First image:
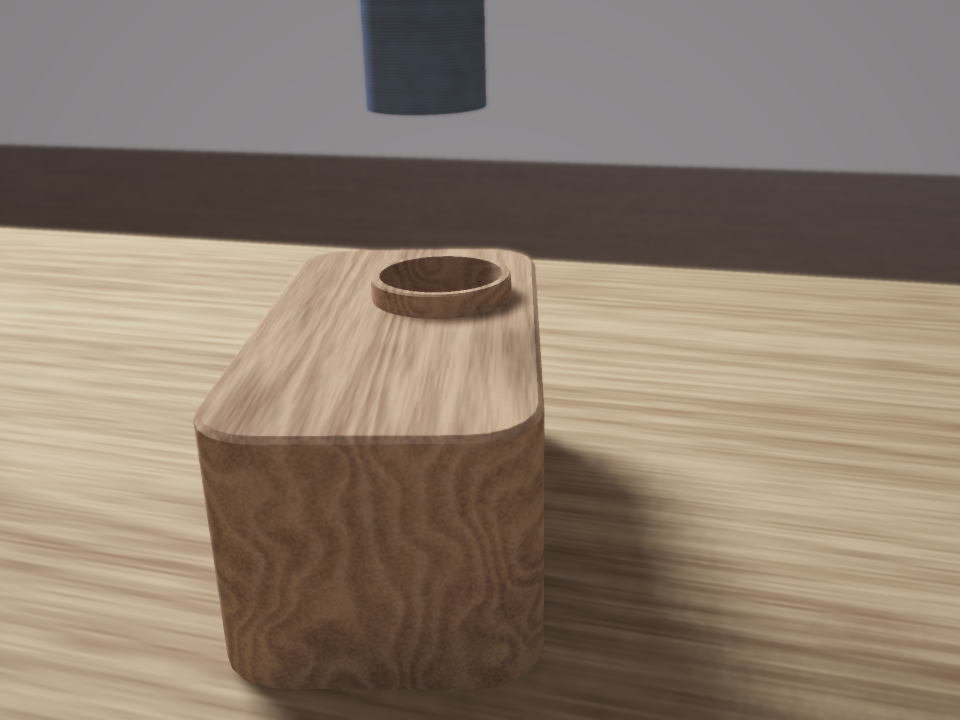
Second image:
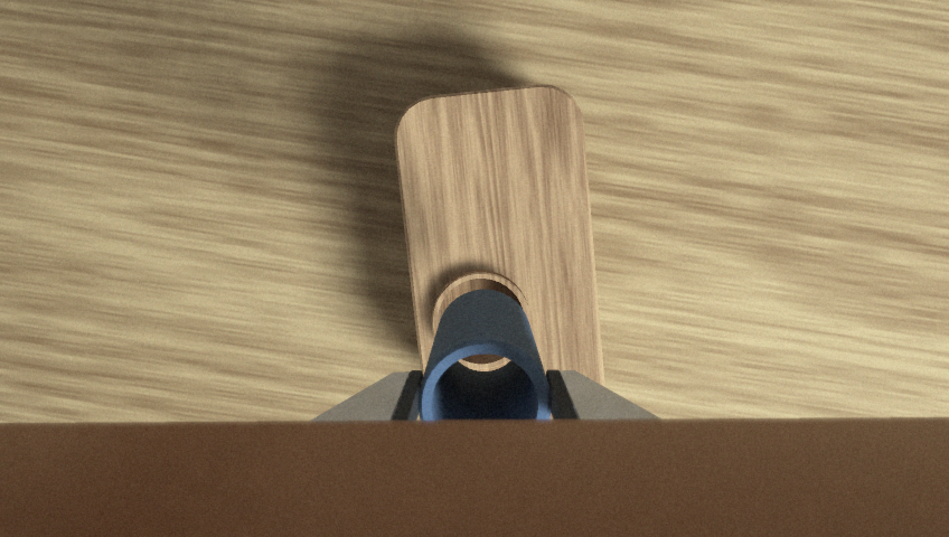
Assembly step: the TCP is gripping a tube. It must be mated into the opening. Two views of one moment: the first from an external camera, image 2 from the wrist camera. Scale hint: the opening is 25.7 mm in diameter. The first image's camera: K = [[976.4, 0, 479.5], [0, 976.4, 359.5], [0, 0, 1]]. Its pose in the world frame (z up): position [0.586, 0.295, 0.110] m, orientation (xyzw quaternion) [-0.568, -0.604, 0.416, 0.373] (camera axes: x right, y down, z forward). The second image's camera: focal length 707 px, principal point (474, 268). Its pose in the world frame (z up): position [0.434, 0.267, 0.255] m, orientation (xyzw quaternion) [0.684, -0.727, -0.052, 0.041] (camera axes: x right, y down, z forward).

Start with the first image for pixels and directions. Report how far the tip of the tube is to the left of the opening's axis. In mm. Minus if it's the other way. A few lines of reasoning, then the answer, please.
Tip at (426, 106), opening at (440, 273)
Gap along the axis ≈ 34.4 mm
Pushed straight in, it lands at (433, 278)
Its miss has a component of 7.4 px left
Scale that way ≈ 4.84 px/mm
Offset = 7.4 / 4.84 = 1.5 mm
Answer: 1.5

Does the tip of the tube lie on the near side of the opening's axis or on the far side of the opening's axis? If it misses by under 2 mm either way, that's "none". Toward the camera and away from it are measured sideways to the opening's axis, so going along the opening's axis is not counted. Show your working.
Tip at (426, 106), opening at (440, 273)
Gap along the axis ≈ 34.4 mm
Pushed straight in, it lands at (433, 278)
Its miss has a component of 5.0 px to the near side
Scale that way ≈ 1.42 px/mm
Offset = 5.0 / 1.42 = 3.5 mm
Answer: Near side

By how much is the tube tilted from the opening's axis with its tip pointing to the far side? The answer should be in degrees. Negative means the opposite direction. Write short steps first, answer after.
If it were straight, the tube would be seen about 83° from end-on
It's seen about 83° from end-on
Its tail end leans 83 - 83 = 0°
Answer: 0
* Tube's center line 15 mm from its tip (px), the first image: (423, 24)
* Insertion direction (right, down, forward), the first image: [0.02, 0.93, 0.38]
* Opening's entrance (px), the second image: (481, 321)
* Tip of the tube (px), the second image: (484, 335)
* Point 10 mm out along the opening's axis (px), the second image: (480, 328)
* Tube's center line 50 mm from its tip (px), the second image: (484, 399)
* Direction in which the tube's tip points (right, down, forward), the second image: [0.01, -0.13, 0.99]
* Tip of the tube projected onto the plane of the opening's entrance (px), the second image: (483, 309)

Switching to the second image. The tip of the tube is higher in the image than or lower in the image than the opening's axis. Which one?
Higher

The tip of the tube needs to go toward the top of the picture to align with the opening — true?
No
